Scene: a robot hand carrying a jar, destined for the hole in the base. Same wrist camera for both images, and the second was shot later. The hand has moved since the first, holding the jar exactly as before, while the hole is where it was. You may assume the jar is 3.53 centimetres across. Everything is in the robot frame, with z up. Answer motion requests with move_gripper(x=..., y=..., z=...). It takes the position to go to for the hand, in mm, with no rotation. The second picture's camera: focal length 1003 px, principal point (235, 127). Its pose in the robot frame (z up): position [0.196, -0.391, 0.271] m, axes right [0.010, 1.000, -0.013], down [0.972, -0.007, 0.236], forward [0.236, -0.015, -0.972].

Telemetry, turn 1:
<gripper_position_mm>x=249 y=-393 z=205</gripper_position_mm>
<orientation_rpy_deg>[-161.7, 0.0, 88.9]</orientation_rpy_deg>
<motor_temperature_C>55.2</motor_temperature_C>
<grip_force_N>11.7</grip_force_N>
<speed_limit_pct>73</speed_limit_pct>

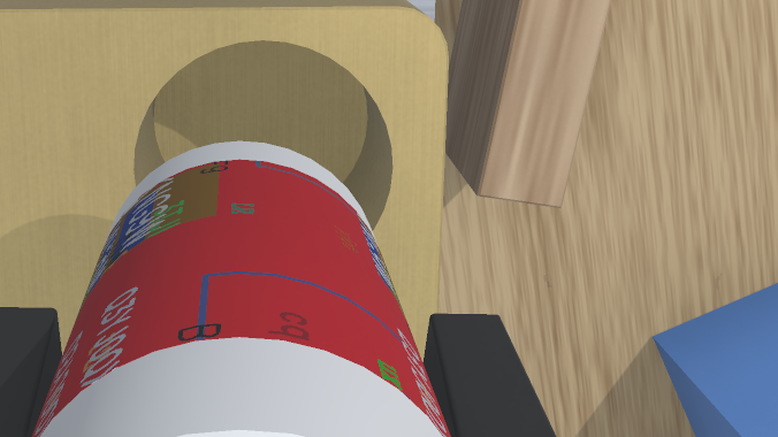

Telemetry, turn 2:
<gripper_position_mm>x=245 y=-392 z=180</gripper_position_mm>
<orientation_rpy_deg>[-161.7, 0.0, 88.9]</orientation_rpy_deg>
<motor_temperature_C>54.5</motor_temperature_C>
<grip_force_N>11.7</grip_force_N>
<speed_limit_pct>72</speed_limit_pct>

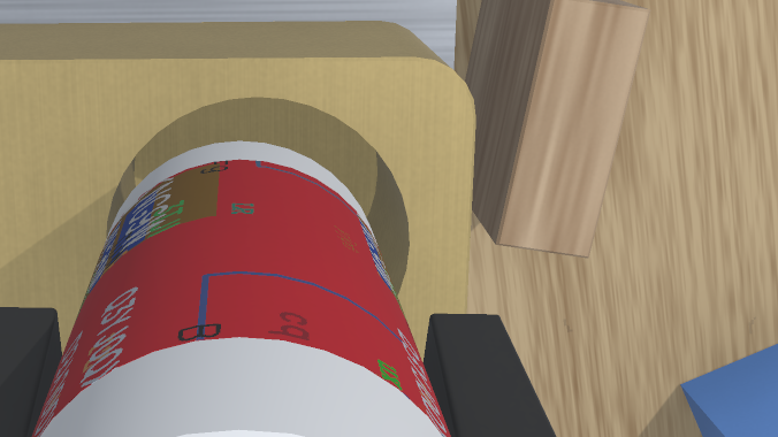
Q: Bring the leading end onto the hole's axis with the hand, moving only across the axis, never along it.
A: move_gripper(x=244, y=-390, z=180)
